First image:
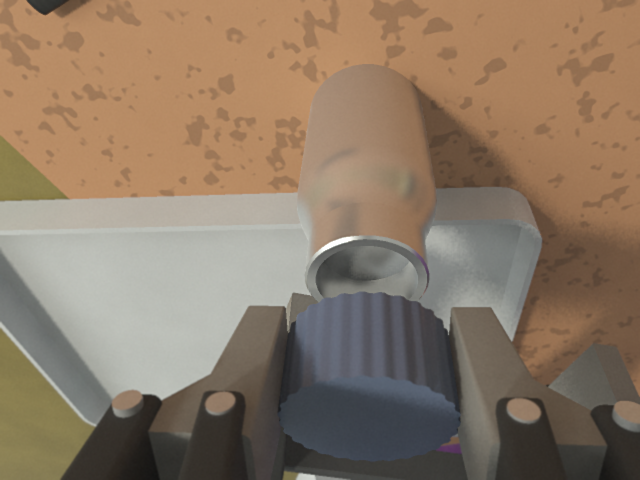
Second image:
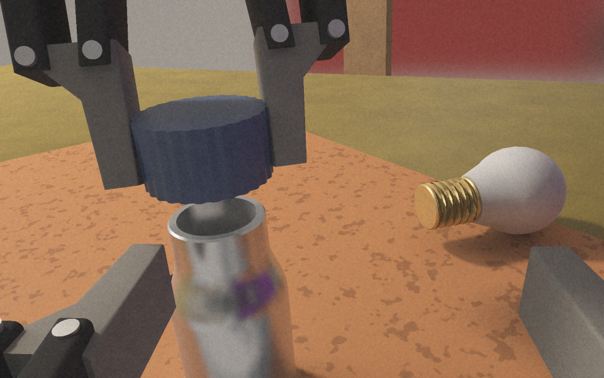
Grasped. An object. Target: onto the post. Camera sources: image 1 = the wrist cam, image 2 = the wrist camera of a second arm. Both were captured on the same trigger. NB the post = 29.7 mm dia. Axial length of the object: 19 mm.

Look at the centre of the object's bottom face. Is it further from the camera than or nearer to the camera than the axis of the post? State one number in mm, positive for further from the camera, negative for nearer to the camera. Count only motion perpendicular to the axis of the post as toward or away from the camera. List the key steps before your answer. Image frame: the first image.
The first image: leading end at (367, 343), post at (366, 282)
The second image: leading end at (210, 175), post at (216, 215)
Let g be the gap along the axis, d the offset away from the first image's camera, and s the offset to the right in the first image
s ≈ 0.1 mm
In the first image it looks 13.5 mm out along the axis: 0.75 g + 0.66 d = 13.5
In the second image it looks 11.2 mm out along the axis: 0.89 g - 0.45 d - 0.02 s = 11.2
Solving: g = 14.6 mm, d = 3.9 mm
Answer: 3.9
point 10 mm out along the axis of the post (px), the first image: (366, 315)
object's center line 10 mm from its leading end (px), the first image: (367, 383)
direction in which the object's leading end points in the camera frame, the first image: [0.06, -0.69, 0.72]
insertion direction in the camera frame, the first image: [0.06, -0.69, 0.72]
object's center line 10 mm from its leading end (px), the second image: (205, 142)
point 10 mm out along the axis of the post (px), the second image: (212, 185)
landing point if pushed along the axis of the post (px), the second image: (217, 221)
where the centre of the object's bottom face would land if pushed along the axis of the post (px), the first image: (366, 292)
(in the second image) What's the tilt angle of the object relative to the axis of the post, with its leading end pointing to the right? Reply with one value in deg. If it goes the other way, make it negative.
0
